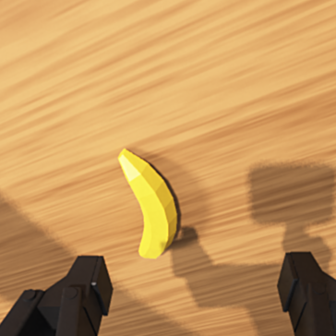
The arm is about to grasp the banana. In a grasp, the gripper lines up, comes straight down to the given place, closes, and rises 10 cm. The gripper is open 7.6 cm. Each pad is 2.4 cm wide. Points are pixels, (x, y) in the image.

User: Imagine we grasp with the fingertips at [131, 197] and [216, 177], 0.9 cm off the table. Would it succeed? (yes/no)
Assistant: yes
